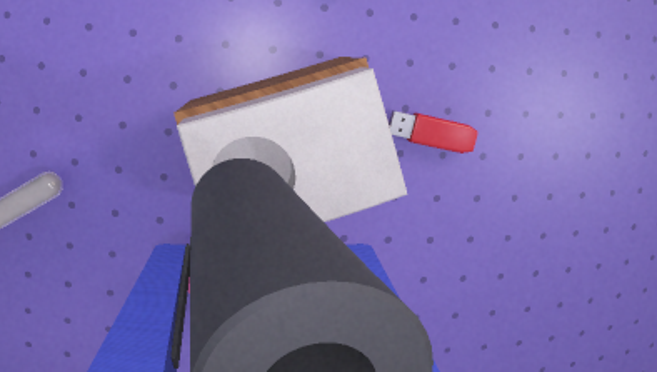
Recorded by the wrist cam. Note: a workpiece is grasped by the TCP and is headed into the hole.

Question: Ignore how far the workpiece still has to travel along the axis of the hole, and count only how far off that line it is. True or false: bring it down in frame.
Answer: False

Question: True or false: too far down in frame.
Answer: True

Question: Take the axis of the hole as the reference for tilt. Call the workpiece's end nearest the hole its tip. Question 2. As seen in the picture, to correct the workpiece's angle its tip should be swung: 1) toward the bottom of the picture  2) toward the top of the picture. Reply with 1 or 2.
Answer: 2

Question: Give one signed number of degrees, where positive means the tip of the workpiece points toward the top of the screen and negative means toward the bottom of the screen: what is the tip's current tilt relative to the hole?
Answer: -3

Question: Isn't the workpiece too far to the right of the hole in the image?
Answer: No

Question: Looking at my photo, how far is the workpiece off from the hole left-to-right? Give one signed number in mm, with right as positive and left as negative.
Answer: -4 mm

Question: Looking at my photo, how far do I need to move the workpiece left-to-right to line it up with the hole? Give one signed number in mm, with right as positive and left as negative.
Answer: +4 mm

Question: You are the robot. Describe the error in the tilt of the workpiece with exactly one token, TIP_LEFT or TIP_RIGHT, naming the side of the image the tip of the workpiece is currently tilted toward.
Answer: TIP_LEFT

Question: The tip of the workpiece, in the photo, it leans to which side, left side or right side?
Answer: left
